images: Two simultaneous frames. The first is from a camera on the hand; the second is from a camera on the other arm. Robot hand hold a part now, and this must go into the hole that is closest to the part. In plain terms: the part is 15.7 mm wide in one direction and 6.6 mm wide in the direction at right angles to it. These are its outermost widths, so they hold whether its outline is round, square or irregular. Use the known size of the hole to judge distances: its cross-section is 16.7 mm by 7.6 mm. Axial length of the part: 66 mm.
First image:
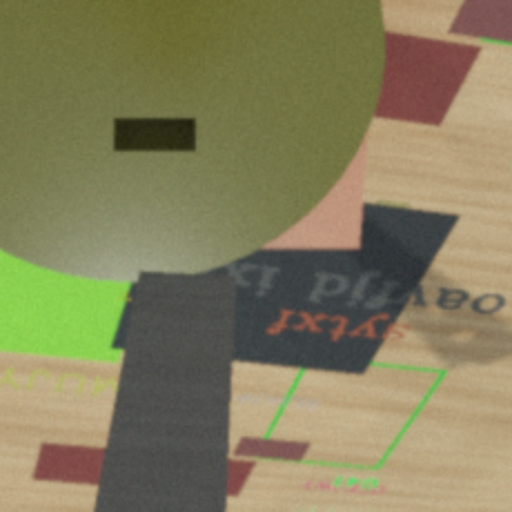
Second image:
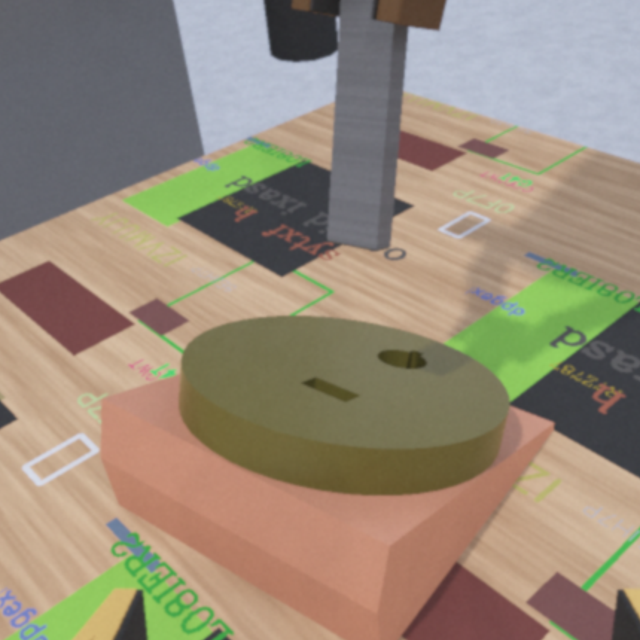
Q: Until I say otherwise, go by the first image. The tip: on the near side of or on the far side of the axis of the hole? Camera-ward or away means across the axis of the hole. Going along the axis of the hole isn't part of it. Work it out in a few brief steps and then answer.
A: The first image: tip at (187, 288), hole at (154, 135)
The second image: tip at (358, 245), hole at (330, 389)
Let g be the gap along the axis, d the offset away from the first image's camera, and s the offset to the right in the first image
s ≈ 5.7 mm
In the first image it looks 24.9 mm out along the axis: 0.45 g + 0.89 d - 0.03 s = 24.9
In the second image it looks 38.5 mm out along the axis: 0.92 g - 0.33 d - 0.21 s = 38.5
Solving: g = 45.1 mm, d = 5.4 mm
=> far side
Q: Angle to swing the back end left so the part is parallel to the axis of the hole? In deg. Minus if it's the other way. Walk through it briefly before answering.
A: Tip at (187, 288)
30 mm back along its center line: (172, 418)
If it were straight, that would be at (192, 419)
The difference has a component of 19.5 px left
At about 7.3 px/mm, that's 19.5 / 7.3 = 2.7 mm
Its back end leans asin(2.7 / 30) = 5° that way, so its tip points right
=> -5
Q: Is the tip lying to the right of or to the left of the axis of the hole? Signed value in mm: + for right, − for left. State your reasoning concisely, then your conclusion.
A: Tip at (187, 288), hole at (154, 135)
Gap along the axis ≈ 45.1 mm
Pushed straight in, it lands at (182, 157)
Its miss has a component of 28.0 px right
Scale that way ≈ 4.92 px/mm
Offset = 28.0 / 4.92 = 5.7 mm
=> 5.7
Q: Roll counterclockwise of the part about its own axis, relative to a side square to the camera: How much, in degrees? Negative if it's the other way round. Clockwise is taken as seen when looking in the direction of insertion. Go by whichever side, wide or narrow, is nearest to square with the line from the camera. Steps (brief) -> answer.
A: Across its tip, its midline runs from (143, 286) to (232, 291)
Square to the camera, that would run from (143, 283) to (232, 294)
So it's rolled about 4° counterclockwise
=> 4
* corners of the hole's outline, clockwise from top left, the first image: (113, 117), (196, 118), (195, 151), (113, 151)
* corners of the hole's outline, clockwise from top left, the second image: (300, 383), (315, 377), (360, 395), (345, 402)
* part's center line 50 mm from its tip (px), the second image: (372, 39)
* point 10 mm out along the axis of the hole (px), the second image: (334, 357)
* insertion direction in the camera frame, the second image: [-0.14, 0.91, 0.39]
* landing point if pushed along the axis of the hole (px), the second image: (336, 400)
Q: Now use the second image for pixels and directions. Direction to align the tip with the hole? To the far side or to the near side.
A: far side
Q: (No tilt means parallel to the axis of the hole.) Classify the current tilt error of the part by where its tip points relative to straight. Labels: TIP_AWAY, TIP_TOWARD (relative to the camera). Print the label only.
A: TIP_TOWARD
